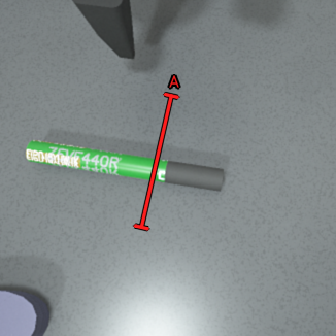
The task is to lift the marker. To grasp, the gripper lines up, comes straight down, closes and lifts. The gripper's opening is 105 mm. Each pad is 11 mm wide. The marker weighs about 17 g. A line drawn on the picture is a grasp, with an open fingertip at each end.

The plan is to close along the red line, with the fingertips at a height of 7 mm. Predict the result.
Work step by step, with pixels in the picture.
Open fingertips: [141, 227] and [171, 95]
Way in: clear.
The fingers overlap it by 9 mm from their tips.
Width at the pads: 16 mm
Once gripped, the pads press on it about 5° from head-on.
Weight: about 17 g
Center of mass: [126, 165], 20 mm horizontally from the middle of where it's gripped
The pads can hold that.
Answer: It's held firmly, and lifts cleanly.
